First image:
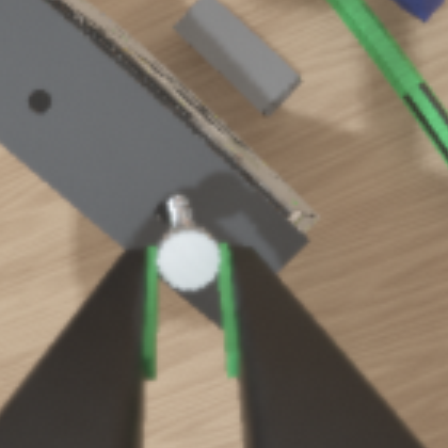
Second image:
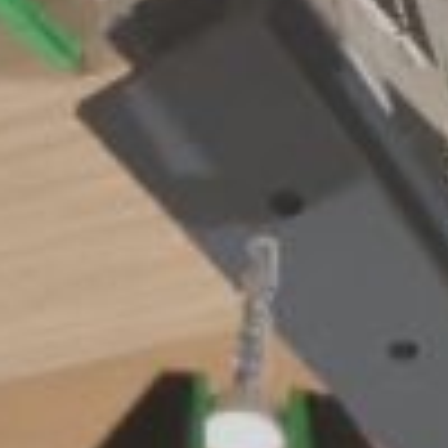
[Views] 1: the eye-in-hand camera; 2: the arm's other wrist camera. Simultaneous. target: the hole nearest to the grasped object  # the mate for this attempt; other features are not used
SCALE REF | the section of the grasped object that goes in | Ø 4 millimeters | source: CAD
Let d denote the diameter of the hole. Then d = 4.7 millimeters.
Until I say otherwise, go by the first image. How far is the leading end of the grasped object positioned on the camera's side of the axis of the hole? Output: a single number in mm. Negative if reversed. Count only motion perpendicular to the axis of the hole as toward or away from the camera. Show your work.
The first image: tip at (178, 204), hole at (167, 211)
The second image: tip at (263, 246), hole at (286, 204)
Let g be the gap along the axis, d the offset away from the first image's camera, and s the offset to the right in the first image
s ≈ 2.3 mm
In the first image it looks -1.1 mm out along the axis: 0.29 g + 0.96 d - 0.03 s = -1.1
In the second image it looks 5.9 mm out along the axis: 0.65 g - 0.76 d - 0.02 s = 5.9
Solving: g = 5.8 mm, d = -2.8 mm
Answer: 2.8

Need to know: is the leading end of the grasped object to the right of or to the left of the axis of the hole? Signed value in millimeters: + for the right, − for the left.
2.3

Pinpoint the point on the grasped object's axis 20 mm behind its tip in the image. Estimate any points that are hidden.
(184, 237)

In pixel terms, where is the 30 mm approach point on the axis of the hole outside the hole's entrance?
(174, 264)

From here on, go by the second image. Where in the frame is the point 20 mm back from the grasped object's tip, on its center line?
(250, 361)

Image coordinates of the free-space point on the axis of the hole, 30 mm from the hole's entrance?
(269, 376)

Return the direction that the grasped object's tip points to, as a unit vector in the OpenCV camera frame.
[0.11, -0.76, 0.65]

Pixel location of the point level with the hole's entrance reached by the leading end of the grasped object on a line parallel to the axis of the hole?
(267, 217)

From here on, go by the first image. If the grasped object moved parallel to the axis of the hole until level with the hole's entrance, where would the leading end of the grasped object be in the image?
(176, 196)

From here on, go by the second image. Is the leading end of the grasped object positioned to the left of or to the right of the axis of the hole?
left

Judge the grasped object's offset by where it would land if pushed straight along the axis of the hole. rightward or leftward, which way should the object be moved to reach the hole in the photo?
rightward

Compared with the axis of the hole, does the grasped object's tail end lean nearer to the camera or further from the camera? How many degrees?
0°
